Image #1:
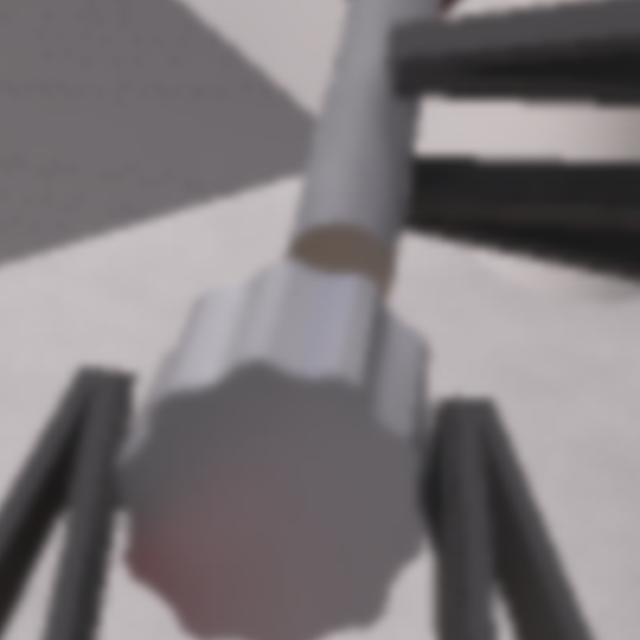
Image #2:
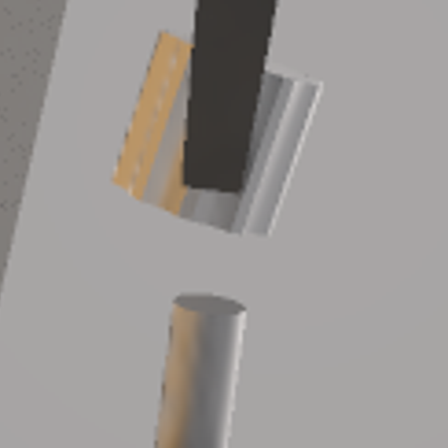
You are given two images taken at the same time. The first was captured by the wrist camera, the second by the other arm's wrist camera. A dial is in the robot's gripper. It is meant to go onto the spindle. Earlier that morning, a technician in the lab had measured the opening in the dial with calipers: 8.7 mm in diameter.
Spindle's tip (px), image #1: x=338, y=272
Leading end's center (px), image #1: x=297, y=395
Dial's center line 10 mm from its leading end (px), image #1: x=283, y=457
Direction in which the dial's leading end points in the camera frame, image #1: [0.01, -0.15, 0.99]
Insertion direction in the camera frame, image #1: [0.04, -0.33, 0.94]
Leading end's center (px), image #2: x=192, y=203
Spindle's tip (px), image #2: x=209, y=304
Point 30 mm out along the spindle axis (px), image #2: x=244, y=42
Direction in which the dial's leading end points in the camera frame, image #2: [-0.33, 0.94, 0.11]
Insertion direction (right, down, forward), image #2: [-0.14, 0.98, 0.12]
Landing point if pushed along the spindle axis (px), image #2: x=180, y=297
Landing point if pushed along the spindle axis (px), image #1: x=316, y=309

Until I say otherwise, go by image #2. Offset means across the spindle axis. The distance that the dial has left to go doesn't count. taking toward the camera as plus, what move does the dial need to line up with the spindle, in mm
+1.2 mm

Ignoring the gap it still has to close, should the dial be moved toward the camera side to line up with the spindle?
Yes

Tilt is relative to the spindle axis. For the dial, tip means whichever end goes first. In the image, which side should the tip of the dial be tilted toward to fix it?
Right

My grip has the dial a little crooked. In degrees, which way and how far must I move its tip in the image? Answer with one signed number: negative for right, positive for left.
-11°

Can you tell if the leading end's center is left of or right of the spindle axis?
Left

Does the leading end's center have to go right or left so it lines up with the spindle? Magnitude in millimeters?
3.4 mm right

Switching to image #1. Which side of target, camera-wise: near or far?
Far.

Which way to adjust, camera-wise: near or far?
Near.

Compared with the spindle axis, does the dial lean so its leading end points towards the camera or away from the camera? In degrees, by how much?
11° away

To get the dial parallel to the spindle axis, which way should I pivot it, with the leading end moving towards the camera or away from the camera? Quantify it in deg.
11° towards
